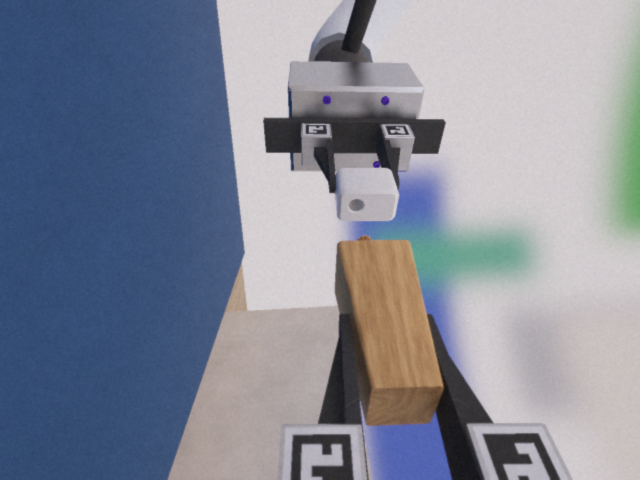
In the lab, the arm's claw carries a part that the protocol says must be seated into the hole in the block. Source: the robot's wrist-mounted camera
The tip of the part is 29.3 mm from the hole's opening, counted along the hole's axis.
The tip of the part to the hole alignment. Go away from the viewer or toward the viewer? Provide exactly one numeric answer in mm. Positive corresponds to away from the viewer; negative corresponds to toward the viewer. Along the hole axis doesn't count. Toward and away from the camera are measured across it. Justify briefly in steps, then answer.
Leading end at (364, 241), hole at (356, 205)
Gap along the axis ≈ 29.3 mm
Pushed straight in, it lands at (356, 198)
Its miss has a component of 7.0 px toward the viewer
Scale that way ≈ 1.74 px/mm
Offset = 7.0 / 1.74 = 4.0 mm
Final answer: 4.0
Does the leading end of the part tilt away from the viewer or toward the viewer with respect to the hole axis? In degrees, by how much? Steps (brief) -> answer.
If it were straight, the part would be seen about 42° from end-on
It's seen about 38° from end-on
Its tail end leans 42 - 38 = 4° toward the viewer, so its leading end points away from the viewer
Final answer: 4° away
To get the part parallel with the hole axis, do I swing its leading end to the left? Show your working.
Leading end at (364, 241)
50 mm back along its center line: (387, 342)
If it were straight, that would be at (382, 351)
The difference has a component of 6.2 px to the right
At about 3.39 px/mm, that's 6.2 / 3.39 = 1.8 mm
Its tail end leans asin(1.8 / 50) = 2° that way, so its leading end points to the left
Final answer: no
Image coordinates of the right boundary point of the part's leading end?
(371, 239)
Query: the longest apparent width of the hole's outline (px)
15
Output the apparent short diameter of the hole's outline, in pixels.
12
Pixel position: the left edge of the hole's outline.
(348, 207)
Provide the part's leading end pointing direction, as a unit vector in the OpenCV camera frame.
[-0.05, -0.59, 0.80]
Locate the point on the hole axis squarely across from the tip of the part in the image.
(363, 248)
